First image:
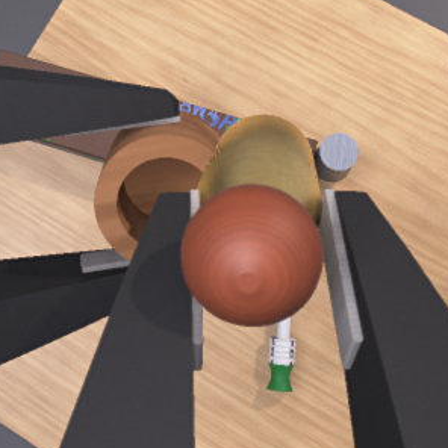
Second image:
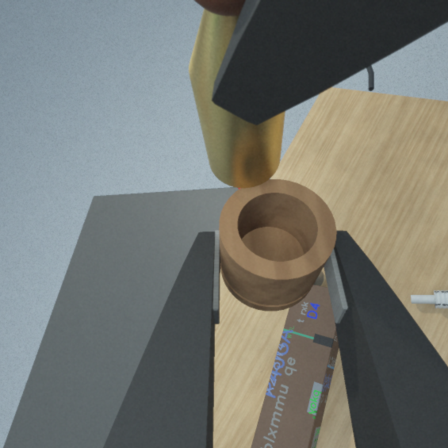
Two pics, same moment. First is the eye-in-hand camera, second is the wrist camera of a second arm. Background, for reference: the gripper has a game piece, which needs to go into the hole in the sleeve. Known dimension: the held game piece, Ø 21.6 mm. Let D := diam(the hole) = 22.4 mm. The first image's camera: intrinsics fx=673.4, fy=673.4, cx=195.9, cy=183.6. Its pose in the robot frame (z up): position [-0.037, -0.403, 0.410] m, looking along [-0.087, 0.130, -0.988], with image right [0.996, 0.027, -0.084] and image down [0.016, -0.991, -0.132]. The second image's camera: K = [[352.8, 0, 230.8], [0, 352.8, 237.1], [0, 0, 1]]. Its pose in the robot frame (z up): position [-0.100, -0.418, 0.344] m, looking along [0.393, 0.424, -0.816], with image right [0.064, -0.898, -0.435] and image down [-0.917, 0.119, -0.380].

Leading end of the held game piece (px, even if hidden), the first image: (263, 163)
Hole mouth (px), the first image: (166, 204)
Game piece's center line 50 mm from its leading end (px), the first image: (253, 238)
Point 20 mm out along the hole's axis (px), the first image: (164, 239)
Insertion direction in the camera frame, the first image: [-0.02, -0.32, 0.95]
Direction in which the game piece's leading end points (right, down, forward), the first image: [0.12, -0.25, 0.96]
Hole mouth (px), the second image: (277, 225)
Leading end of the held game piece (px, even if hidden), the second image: (244, 157)
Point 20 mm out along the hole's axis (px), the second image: (288, 179)
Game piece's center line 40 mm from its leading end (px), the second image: (237, 40)
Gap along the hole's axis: 3.0 mm
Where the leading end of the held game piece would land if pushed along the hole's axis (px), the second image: (244, 164)
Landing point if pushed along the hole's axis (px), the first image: (261, 159)

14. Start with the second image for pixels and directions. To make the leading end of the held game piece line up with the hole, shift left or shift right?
Right

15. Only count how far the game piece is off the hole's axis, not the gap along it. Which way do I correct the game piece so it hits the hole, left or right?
right

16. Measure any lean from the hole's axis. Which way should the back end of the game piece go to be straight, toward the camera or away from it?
Away from the camera, by 8.5°.

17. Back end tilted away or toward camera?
toward

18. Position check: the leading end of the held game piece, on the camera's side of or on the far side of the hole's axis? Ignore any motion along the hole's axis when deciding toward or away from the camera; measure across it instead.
Far side
